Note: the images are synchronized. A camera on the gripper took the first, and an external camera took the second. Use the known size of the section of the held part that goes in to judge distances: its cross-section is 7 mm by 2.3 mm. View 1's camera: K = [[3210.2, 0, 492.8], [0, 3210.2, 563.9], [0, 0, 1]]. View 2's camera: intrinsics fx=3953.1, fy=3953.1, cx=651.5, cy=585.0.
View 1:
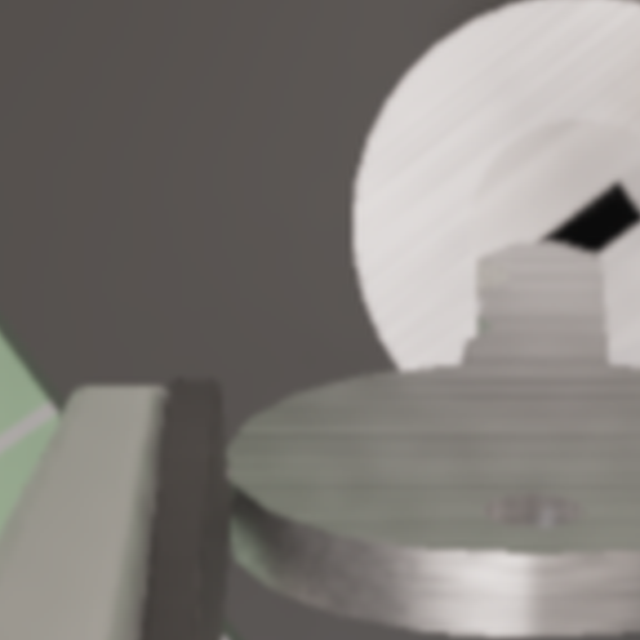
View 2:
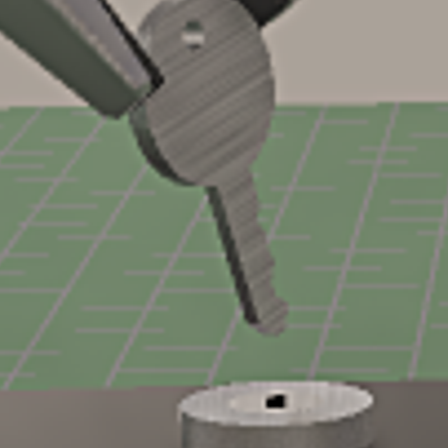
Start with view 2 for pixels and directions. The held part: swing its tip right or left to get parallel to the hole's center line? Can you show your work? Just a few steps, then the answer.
Tip at [274, 332]
30 mm back along its center line: [213, 129]
If it were straight, that would be at [266, 113]
The difference has a component of 53.9 px left
At about 7.52 px/mm, that's 53.9 / 7.52 = 7.2 mm
Its rear end leans asin(7.2 / 30) = 14° that way, so its tip points right
So: Left
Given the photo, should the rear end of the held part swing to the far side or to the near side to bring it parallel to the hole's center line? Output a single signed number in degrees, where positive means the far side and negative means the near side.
8
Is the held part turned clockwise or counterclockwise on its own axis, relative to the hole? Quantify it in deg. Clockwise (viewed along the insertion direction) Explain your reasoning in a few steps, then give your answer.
Across its tip, its midline runs from [268, 332] to [281, 332]
Matched to the hole, that would run from [266, 334] to [283, 330]
So it's rolled about 39° clockwise
So: Clockwise, 39°
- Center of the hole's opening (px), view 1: [581, 237]
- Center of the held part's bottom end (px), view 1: [533, 264]
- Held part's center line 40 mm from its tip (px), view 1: [533, 521]
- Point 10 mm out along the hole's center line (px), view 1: [533, 267]
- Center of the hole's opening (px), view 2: [276, 402]
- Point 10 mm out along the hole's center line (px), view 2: [273, 330]
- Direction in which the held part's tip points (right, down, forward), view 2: [0.23, 0.88, 0.42]
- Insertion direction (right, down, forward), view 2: [0.01, 0.96, 0.28]
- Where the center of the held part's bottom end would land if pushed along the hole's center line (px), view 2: [277, 402]
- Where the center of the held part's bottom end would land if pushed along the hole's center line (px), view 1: [580, 235]
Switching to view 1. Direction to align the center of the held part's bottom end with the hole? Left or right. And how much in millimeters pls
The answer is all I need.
Right, 0.1 mm
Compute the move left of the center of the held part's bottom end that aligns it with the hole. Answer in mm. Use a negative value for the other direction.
-0.1
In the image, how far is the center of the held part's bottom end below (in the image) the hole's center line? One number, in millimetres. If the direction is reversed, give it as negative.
-0.1
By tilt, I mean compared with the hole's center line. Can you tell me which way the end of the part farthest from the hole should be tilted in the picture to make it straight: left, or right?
Left
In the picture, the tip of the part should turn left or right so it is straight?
right
